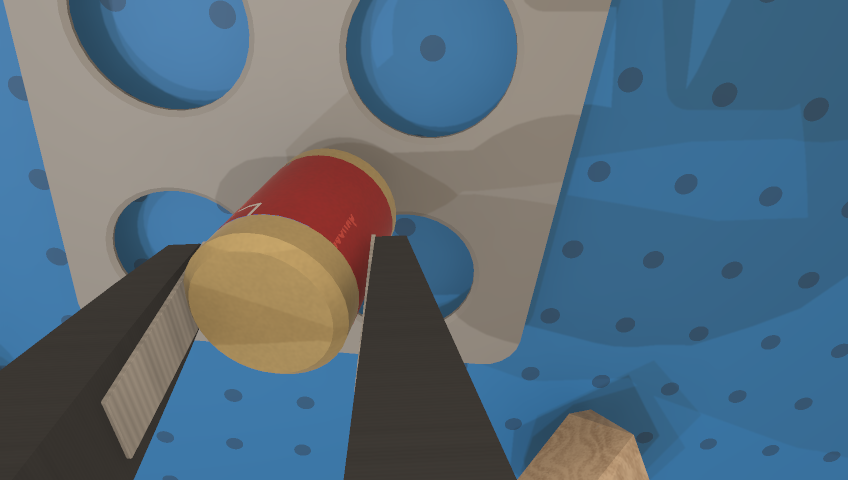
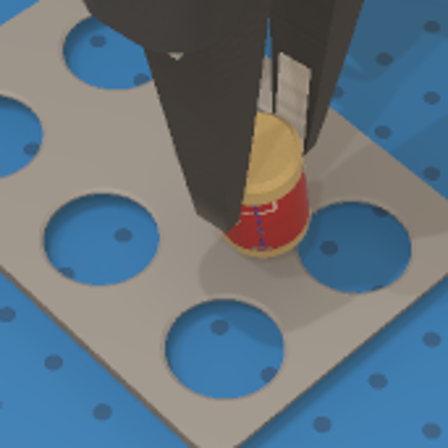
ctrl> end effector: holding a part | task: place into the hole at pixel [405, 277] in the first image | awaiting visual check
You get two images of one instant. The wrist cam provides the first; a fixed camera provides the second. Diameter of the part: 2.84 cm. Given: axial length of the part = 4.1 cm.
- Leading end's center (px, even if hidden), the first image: (336, 205)
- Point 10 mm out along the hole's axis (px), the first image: (404, 300)
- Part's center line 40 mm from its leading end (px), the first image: (263, 311)
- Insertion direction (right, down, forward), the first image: [-0.01, -0.50, 0.86]
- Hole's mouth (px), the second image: (354, 244)
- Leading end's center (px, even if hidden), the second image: (264, 220)
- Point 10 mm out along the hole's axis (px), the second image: (356, 224)
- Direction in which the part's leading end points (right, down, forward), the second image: [0.06, 0.43, 0.90]
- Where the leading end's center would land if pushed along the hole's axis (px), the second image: (264, 232)
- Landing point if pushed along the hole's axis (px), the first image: (340, 193)
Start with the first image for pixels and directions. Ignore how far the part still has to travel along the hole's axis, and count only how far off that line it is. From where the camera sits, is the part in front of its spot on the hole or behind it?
in front
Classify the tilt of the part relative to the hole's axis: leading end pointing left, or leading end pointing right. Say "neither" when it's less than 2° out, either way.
Right
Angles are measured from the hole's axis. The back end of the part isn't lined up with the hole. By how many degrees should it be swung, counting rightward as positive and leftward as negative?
+10°
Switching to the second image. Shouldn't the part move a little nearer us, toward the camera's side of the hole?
Yes
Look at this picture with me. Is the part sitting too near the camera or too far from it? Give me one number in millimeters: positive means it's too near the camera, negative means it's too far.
-1 mm
